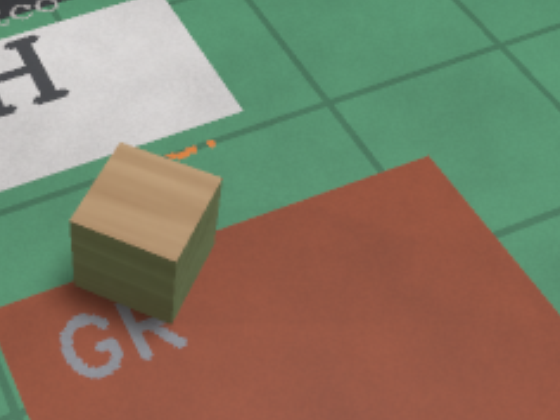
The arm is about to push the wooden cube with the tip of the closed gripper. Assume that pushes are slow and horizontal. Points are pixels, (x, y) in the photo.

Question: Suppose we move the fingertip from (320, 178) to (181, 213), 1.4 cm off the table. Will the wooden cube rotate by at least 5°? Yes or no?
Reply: No
